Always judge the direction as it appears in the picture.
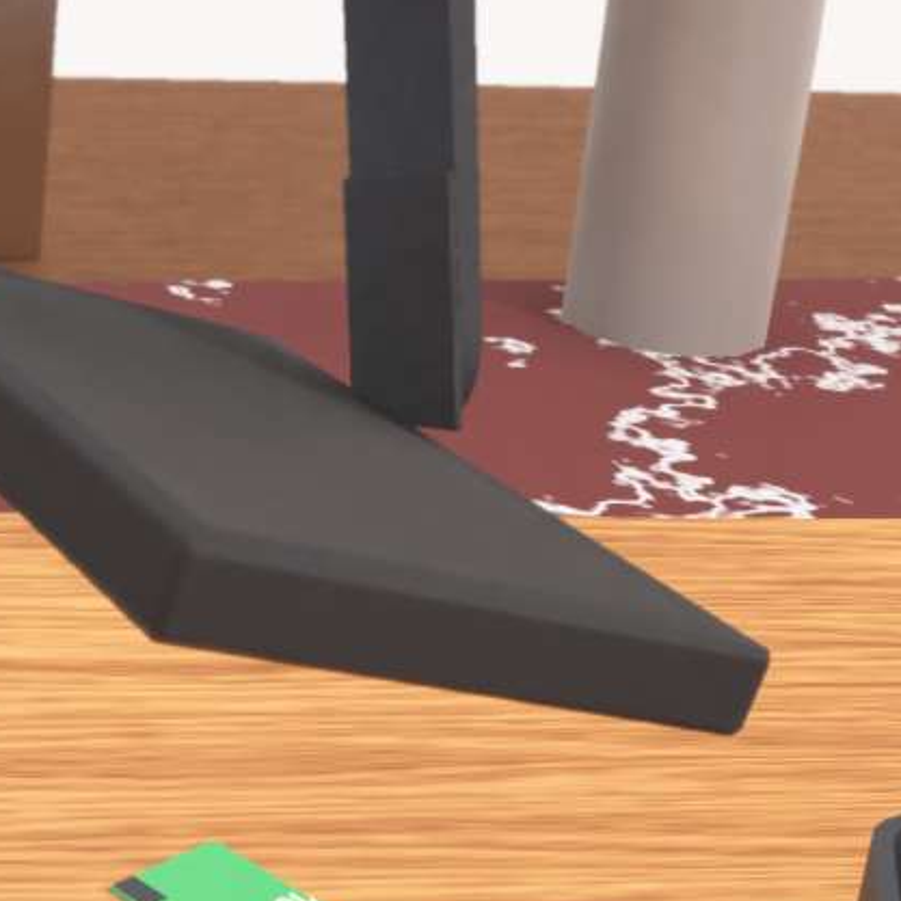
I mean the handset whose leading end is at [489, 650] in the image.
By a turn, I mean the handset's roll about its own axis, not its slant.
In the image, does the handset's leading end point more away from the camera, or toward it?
toward
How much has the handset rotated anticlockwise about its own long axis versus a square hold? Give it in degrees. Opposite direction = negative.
-16.2
